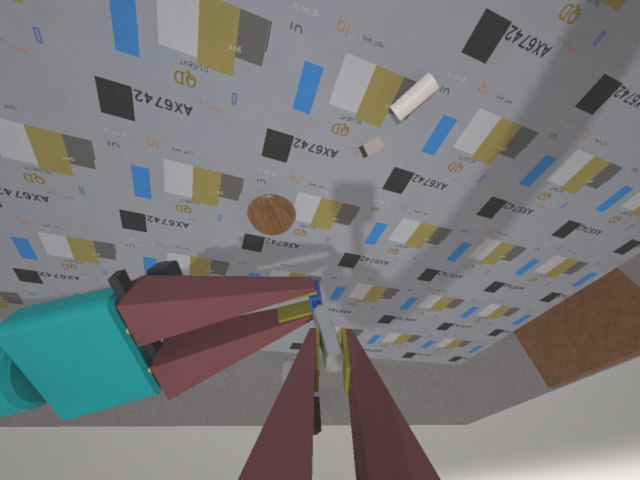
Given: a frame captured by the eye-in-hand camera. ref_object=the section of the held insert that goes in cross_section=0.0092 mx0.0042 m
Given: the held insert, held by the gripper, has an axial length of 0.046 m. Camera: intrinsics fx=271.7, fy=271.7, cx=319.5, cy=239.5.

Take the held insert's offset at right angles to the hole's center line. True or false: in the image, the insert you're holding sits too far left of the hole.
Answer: False
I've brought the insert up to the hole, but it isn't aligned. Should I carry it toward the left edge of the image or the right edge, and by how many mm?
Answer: The left edge, 1.3 mm
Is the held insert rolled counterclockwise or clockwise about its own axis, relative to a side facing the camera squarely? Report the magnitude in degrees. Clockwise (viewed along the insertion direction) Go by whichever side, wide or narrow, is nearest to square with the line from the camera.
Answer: 14° clockwise
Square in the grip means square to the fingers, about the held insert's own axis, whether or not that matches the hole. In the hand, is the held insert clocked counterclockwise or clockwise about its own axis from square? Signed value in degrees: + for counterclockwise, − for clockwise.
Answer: 0
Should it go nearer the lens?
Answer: No
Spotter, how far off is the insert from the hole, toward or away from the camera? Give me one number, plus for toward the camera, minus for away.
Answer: +1.8 mm
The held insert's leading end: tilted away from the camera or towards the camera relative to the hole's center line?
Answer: towards
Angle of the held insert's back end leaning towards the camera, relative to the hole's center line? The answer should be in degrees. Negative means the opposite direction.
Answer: -3
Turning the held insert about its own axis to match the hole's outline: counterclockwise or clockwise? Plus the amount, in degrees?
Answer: 10° counterclockwise
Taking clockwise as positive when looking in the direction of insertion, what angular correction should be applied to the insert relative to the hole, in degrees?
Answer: -10°
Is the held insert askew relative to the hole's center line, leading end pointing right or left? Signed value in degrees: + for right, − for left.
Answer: -6
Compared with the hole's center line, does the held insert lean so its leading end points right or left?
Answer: left
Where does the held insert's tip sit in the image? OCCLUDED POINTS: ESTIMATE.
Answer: (319, 308)
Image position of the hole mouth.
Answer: (316, 306)
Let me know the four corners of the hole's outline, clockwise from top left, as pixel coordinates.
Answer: (312, 301), (319, 299), (321, 311), (314, 312)
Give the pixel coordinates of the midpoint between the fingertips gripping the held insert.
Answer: (330, 337)
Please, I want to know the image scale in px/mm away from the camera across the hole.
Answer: 1.2
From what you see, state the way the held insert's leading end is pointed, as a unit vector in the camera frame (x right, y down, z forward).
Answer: [-0.19, -0.41, 0.89]
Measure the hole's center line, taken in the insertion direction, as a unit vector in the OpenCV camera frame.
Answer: [-0.09, -0.39, 0.92]
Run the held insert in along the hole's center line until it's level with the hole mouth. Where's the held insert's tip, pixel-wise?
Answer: (318, 304)
